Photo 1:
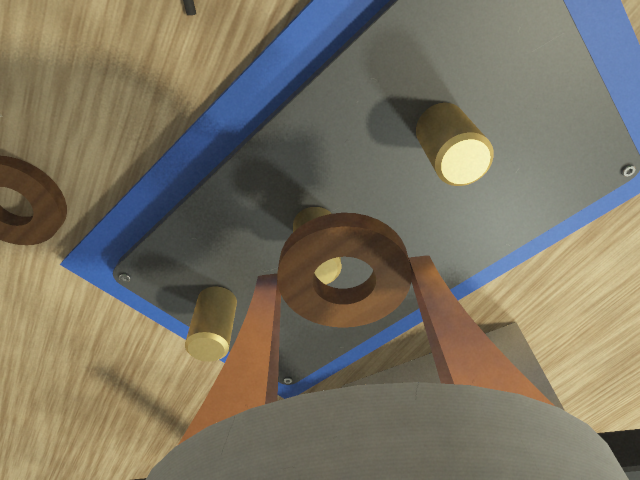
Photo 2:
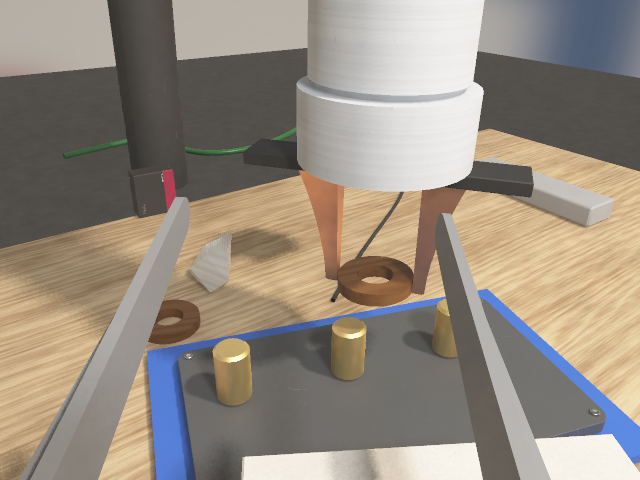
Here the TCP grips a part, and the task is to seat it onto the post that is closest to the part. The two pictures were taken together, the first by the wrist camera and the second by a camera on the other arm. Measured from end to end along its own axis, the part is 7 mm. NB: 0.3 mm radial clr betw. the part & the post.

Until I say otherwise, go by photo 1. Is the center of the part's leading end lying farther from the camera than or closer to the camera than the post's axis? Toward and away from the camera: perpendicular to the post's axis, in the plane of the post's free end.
Closer

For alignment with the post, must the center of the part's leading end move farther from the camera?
Yes

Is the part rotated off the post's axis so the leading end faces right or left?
Right

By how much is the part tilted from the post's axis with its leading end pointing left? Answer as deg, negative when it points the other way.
-3

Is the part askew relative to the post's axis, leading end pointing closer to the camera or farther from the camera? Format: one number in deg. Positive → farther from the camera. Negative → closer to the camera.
-1

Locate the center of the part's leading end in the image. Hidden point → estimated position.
(343, 266)

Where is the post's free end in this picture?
(316, 270)

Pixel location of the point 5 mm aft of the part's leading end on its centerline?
(344, 277)

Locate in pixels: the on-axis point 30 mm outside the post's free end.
(320, 340)

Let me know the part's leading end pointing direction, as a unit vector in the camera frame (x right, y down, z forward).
[0.01, -0.59, 0.80]

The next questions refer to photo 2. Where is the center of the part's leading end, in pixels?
(375, 285)

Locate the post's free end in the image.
(349, 325)

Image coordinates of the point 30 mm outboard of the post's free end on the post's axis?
(351, 270)

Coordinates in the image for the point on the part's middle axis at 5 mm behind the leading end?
(375, 276)

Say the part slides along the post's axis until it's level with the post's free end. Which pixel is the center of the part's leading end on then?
(373, 313)

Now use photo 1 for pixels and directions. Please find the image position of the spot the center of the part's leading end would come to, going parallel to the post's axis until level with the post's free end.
(339, 233)

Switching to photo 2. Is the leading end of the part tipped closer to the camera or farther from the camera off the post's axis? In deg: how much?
0 degrees
